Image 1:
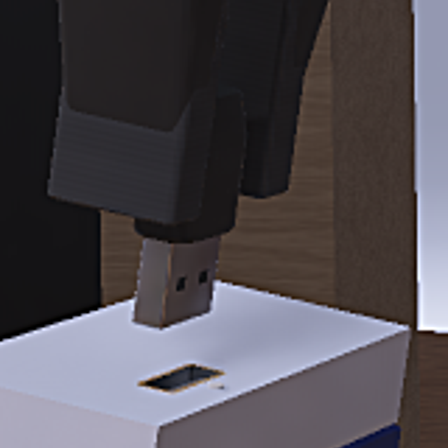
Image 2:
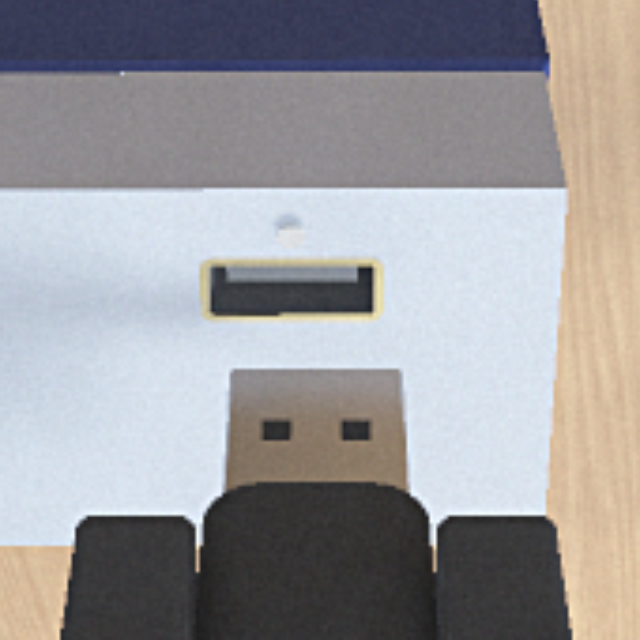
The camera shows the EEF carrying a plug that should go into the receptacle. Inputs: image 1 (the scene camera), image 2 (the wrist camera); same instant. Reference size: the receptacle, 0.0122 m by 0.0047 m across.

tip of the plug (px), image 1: (171, 318)
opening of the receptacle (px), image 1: (181, 378)
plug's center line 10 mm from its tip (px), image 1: (181, 245)
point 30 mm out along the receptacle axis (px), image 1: (212, 160)
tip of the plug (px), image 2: (316, 391)
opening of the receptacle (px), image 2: (291, 289)
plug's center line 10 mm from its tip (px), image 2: (316, 506)
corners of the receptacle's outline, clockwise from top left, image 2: (208, 264), (375, 264), (374, 314), (209, 314)
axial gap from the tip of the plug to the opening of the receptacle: 0.8 cm
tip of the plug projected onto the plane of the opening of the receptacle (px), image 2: (316, 307)
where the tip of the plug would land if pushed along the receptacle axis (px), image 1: (163, 378)
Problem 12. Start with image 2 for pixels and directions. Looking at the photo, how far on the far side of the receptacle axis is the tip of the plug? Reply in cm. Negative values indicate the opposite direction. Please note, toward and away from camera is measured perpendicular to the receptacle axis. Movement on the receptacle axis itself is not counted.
0.2
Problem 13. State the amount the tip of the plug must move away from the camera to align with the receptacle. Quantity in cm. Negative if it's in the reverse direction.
-0.2
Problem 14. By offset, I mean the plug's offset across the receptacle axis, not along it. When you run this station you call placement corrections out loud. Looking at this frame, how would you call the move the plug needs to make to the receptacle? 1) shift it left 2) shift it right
1
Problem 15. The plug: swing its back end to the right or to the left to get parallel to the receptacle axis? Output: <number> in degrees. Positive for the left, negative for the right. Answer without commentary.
0
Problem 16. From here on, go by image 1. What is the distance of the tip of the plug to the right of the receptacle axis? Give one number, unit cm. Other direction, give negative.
-0.2
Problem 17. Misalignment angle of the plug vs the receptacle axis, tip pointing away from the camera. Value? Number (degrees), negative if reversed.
0
